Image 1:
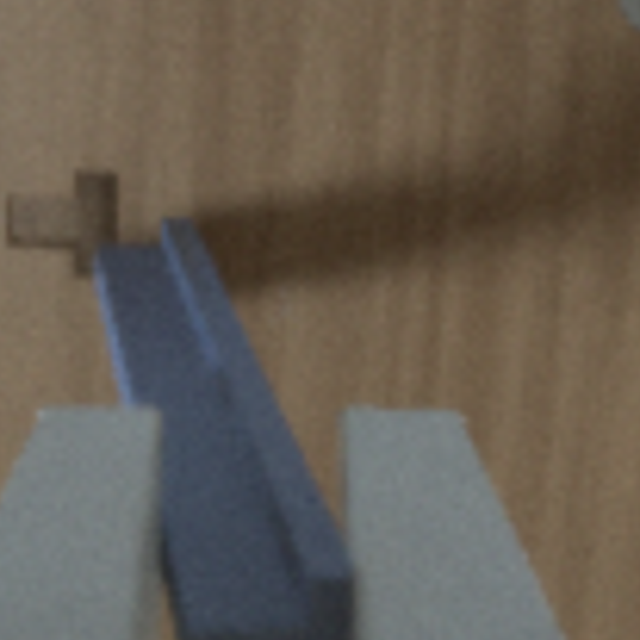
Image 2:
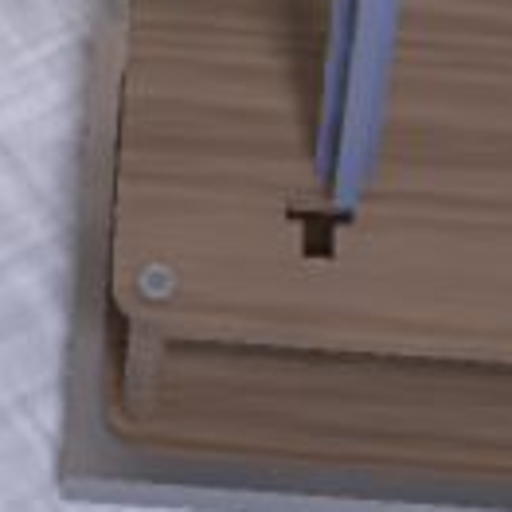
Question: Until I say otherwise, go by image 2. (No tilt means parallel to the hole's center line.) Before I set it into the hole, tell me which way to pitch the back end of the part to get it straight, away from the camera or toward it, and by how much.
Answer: Toward the camera by 7°
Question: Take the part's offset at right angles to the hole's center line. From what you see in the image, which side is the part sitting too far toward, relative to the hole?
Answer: The right
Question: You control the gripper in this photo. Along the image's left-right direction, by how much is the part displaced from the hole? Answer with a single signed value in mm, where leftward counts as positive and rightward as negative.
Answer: -2 mm
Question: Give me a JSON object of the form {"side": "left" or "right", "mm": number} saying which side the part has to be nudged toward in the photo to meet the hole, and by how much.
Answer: {"side": "left", "mm": 2}
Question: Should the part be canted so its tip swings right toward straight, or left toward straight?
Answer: Left
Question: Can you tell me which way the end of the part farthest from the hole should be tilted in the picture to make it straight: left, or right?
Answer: Right
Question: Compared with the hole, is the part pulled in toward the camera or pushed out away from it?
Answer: Pushed out
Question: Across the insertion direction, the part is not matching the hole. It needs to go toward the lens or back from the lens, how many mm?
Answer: Toward the lens, 7 mm.
